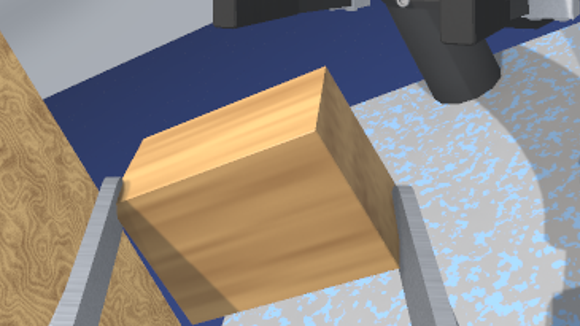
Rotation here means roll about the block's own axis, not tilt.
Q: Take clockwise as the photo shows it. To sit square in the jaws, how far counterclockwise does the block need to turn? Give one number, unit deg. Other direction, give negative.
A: -31
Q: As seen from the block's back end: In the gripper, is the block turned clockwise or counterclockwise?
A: Counterclockwise
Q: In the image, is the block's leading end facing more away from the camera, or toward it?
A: Away
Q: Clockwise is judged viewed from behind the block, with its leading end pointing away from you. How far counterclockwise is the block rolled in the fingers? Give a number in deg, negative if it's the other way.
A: 31
